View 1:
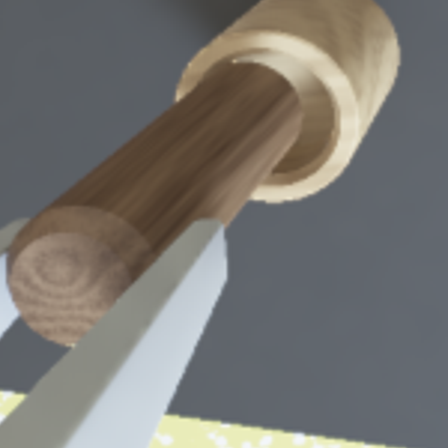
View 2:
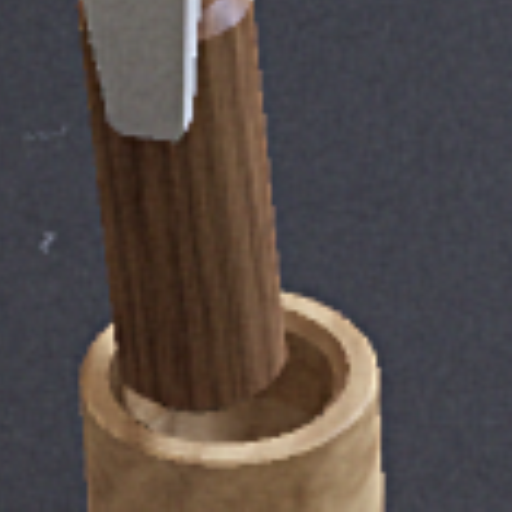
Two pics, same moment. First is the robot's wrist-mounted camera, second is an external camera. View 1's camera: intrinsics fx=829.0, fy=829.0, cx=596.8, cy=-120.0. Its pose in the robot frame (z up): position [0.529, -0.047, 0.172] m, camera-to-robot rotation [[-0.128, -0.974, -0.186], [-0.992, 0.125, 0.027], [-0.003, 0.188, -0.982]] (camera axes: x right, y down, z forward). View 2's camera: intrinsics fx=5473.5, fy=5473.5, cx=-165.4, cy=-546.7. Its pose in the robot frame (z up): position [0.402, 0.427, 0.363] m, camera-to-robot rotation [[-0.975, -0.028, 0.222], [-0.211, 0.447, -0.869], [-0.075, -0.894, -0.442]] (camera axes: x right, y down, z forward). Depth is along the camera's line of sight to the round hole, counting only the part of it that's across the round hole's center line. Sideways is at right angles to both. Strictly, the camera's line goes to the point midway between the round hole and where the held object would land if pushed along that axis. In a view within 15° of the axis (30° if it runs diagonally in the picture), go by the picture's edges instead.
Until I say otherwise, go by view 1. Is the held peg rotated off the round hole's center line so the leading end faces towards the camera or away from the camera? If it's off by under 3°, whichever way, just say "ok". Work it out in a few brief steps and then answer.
If it were straight, the held peg would be seen about 34° from end-on
It's seen about 32° from end-on
Its back end leans 34 - 32 = 2° towards the camera, so its leading end points away from the camera
=> ok
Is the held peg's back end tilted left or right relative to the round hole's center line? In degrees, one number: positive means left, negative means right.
2
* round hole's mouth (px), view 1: [265, 118]
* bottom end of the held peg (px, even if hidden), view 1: [254, 107]
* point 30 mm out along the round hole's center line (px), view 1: [163, 240]
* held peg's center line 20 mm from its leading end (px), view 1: [187, 173]
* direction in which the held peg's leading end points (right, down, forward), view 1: [0.01, -0.15, 0.99]
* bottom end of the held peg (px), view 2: [203, 373]
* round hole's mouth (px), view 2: [228, 371]
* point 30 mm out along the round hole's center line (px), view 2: [214, 102]
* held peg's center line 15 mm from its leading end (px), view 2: [189, 240]
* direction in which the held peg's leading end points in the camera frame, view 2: [0.11, 0.89, 0.43]
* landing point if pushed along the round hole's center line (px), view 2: [203, 376]
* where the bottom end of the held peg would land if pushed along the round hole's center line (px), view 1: [255, 106]
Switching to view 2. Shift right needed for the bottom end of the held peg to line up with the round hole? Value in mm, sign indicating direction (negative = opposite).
2.4
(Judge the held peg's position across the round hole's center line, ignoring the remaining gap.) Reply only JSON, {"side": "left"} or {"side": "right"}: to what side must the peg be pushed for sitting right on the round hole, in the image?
{"side": "right"}
